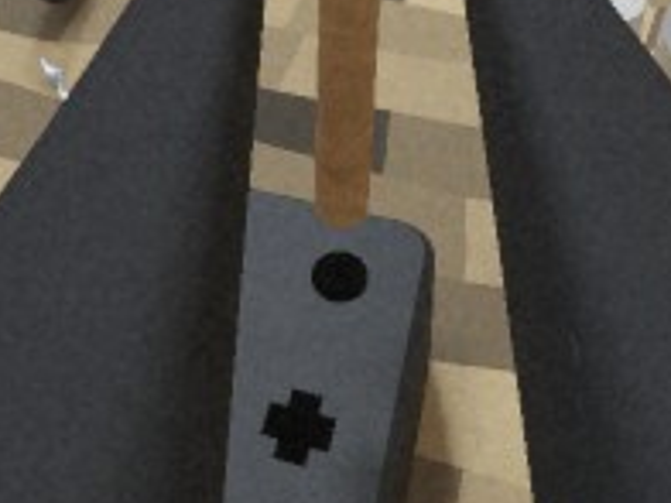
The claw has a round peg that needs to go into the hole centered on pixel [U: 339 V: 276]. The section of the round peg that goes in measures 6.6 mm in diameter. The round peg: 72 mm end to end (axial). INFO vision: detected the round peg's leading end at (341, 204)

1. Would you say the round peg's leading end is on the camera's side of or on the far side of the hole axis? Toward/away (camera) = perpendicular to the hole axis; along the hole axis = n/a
camera's side

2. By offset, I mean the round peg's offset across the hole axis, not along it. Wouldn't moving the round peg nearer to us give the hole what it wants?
No

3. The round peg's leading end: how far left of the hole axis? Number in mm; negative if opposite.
0

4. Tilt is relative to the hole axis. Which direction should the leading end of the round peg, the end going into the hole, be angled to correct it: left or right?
right

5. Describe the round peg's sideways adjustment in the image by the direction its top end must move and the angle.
Left, 2°

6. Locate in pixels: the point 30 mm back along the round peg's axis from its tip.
(348, 11)

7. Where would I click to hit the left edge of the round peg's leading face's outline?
(314, 203)

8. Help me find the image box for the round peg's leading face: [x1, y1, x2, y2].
[314, 181, 368, 227]

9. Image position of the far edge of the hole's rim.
(339, 250)

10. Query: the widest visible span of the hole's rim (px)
58 px

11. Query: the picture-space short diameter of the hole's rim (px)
52 px

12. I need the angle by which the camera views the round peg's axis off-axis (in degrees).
39 degrees

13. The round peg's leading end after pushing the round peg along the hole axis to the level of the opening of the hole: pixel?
(341, 344)

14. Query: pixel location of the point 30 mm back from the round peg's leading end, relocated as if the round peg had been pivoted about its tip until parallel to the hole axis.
(340, 6)

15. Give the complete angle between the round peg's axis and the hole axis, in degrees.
2 degrees
